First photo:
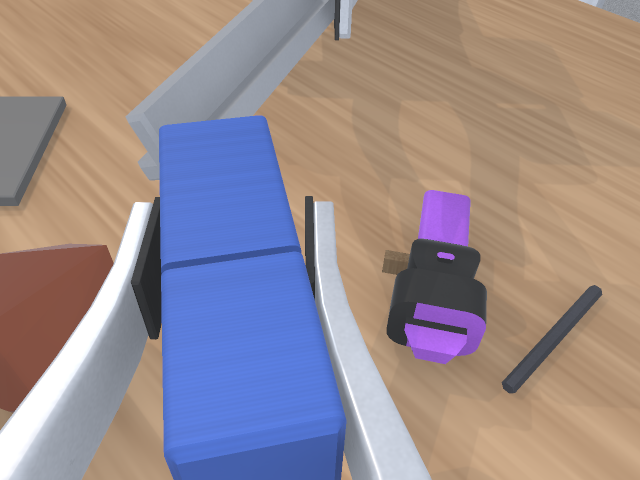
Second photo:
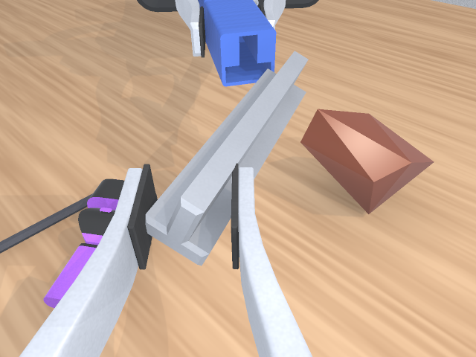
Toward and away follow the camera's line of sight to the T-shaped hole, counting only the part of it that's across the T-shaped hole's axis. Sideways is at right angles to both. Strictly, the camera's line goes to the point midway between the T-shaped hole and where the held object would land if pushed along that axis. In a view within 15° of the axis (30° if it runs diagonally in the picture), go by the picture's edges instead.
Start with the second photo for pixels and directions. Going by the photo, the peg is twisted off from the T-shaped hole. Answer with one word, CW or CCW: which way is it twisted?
CW
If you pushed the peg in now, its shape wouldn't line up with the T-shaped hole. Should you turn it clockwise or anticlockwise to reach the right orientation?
Turn it anticlockwise.
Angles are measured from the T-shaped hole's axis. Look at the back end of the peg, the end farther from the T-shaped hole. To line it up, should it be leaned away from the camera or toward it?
Away
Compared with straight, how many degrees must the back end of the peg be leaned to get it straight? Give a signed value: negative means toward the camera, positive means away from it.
+21.9°
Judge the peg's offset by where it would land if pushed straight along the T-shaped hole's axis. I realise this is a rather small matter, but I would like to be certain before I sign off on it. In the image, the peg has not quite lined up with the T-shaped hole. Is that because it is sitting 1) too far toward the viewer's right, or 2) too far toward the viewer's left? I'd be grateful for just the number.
1
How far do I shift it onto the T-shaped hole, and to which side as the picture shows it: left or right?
12.0 mm to the left
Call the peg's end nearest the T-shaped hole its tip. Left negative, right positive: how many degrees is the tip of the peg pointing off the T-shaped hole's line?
27.4°
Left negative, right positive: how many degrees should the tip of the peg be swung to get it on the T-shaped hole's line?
-27.4°
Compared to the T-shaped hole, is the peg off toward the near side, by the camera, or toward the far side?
Toward the far side, 9.9 mm.
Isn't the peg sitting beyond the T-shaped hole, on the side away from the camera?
Yes
